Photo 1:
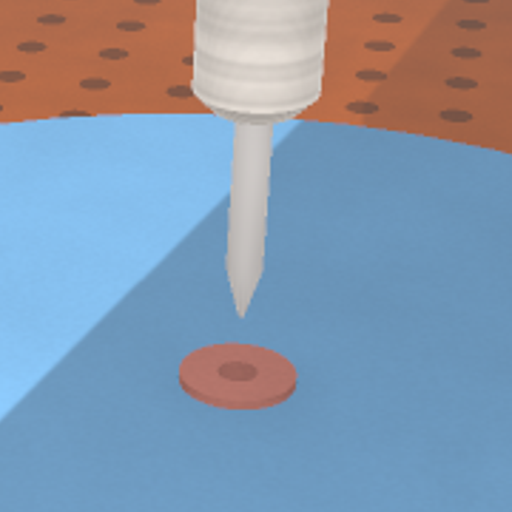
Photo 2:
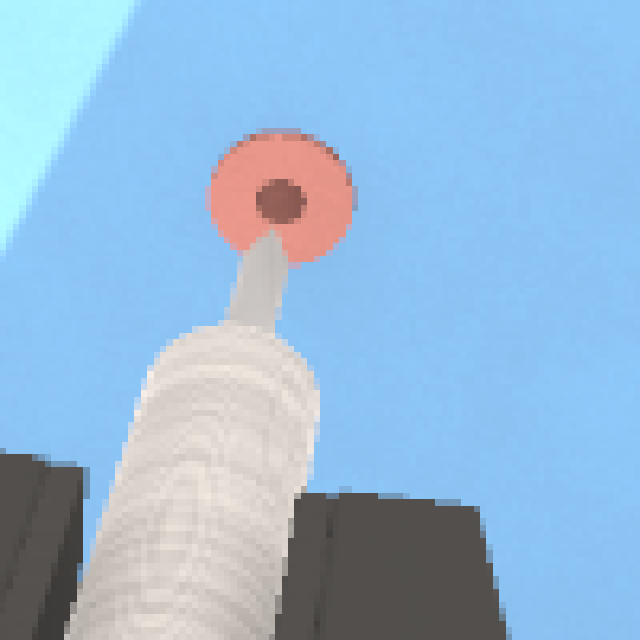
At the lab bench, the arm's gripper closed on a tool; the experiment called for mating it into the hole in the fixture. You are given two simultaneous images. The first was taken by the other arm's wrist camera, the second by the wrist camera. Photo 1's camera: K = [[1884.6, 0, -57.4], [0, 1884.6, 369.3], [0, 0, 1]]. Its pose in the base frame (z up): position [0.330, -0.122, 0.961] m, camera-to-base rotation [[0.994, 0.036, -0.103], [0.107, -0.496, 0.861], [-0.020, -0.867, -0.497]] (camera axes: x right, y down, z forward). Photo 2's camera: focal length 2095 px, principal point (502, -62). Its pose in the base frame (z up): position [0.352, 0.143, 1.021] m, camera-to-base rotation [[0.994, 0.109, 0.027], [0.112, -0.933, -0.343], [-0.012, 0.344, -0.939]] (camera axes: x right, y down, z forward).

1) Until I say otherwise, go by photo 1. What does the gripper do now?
Shift the tool 0.6 mm toward the camera. Then push it straight in.
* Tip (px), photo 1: (241, 316)
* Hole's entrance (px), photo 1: (237, 371)
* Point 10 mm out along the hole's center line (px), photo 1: (243, 289)
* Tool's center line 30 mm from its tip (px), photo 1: (258, 49)
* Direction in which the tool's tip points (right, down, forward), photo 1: [0.02, 0.87, 0.50]
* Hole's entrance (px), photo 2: (280, 201)
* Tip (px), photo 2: (273, 231)
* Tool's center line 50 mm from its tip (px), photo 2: (179, 619)
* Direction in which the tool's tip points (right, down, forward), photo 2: [0.01, -0.34, 0.94]
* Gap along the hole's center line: 6.5 mm
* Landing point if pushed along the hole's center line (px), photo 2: (281, 195)
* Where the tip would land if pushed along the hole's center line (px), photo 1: (237, 368)
